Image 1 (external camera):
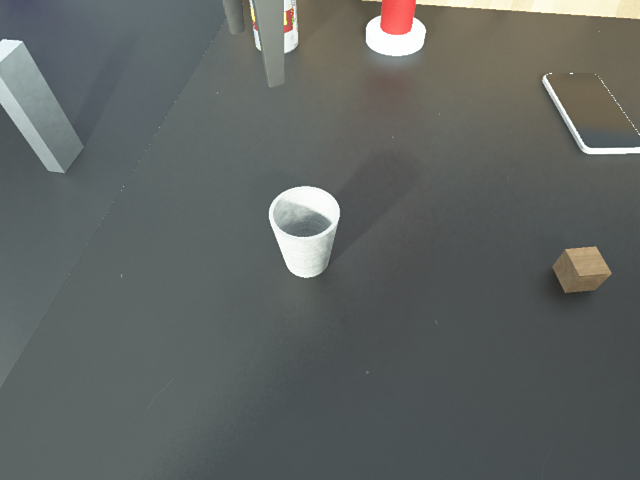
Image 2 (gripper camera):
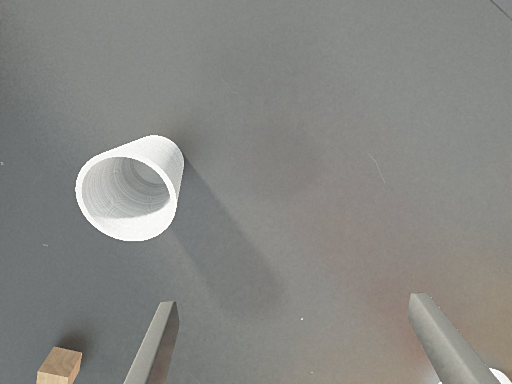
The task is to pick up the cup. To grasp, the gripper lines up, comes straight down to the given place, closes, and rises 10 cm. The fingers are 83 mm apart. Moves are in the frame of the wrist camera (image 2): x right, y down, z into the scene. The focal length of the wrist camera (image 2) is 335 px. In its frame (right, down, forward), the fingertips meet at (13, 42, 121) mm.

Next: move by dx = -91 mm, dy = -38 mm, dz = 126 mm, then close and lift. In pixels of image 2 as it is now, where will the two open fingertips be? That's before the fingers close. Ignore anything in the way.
(94, 199) and (206, 194)

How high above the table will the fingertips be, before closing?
35 mm

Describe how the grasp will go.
It's held firmly, and lifts cleanly.

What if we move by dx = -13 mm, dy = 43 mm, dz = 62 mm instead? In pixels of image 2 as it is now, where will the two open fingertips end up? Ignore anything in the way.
(181, 349) and (333, 344)

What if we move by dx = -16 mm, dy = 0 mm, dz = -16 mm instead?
(113, 330) and (380, 321)
